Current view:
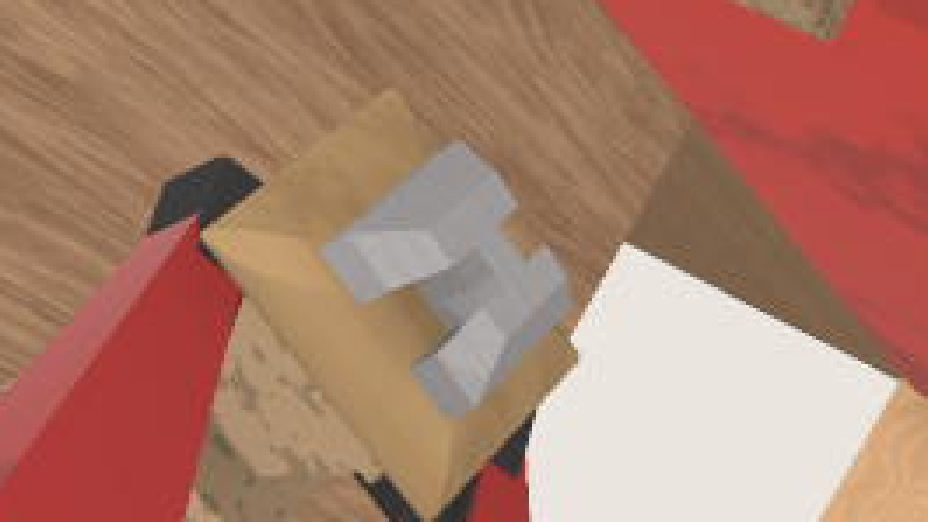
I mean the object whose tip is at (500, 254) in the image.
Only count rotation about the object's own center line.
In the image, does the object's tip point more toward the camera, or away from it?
toward

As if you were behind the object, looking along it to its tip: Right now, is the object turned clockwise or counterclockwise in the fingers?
counterclockwise

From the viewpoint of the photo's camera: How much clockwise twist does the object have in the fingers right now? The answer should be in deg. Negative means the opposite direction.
25
